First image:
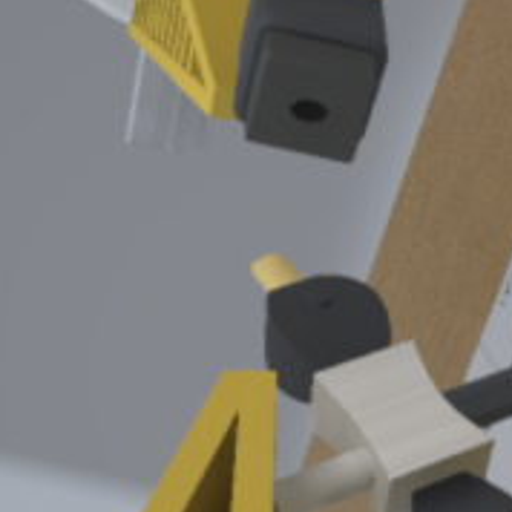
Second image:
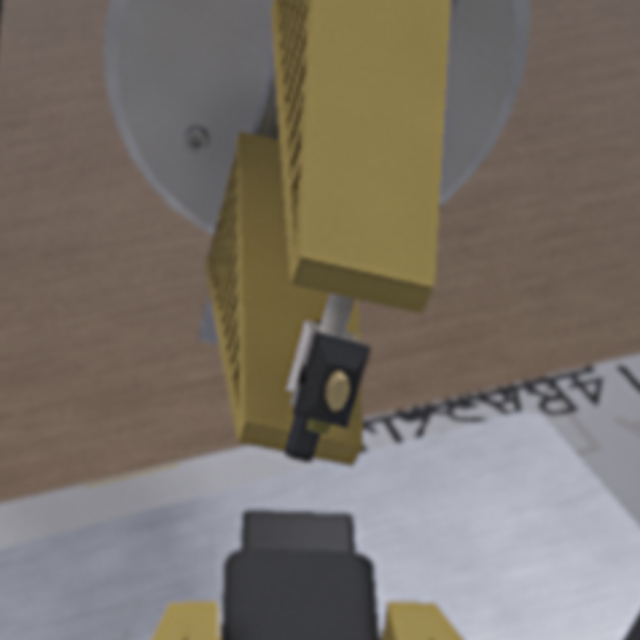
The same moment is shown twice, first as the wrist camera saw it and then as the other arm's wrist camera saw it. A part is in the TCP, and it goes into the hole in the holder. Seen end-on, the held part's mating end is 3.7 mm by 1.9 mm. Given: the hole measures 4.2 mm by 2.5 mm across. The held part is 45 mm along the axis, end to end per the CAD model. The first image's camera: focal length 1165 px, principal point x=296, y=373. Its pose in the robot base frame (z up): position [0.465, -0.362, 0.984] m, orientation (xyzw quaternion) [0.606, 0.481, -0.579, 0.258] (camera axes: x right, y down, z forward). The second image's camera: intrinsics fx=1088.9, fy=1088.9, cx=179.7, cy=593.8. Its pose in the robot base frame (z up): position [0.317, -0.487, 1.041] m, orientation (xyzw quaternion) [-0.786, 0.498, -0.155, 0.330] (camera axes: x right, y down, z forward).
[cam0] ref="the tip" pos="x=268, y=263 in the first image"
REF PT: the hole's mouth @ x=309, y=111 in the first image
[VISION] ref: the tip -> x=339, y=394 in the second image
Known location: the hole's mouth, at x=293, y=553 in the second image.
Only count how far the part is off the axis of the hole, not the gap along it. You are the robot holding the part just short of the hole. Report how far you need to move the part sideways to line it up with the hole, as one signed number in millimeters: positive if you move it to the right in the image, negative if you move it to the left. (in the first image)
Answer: +3.7 mm

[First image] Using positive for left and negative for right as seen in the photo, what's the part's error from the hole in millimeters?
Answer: +3.7 mm

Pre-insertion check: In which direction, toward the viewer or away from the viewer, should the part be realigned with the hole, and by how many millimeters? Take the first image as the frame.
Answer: Toward the viewer, 4.3 mm

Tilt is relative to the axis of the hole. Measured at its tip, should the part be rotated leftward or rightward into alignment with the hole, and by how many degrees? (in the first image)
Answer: Rightward, 29°

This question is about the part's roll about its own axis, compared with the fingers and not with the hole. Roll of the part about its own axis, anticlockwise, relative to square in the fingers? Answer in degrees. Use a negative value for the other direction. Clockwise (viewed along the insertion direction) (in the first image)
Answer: -2

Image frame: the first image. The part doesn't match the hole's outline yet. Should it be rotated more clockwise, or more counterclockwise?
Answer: It should be rotated more clockwise.

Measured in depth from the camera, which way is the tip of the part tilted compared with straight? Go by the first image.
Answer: Toward the camera

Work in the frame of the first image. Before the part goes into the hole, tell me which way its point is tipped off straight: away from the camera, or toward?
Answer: Toward
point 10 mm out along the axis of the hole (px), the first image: x=309, y=159
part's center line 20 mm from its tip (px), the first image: x=377, y=406
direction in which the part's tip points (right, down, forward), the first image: [-0.47, -0.65, 0.60]
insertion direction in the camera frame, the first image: [0.01, -0.64, 0.77]
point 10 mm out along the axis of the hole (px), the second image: x=292, y=484
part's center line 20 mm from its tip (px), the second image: x=325, y=370
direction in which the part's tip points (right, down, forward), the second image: [-0.05, 0.32, -0.95]
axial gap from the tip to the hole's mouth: 21.8 mm
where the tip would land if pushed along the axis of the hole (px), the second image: x=348, y=536
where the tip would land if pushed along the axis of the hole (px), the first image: x=273, y=147

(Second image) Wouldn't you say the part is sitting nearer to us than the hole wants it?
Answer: Yes

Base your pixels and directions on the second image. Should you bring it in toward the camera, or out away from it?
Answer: Out away from it
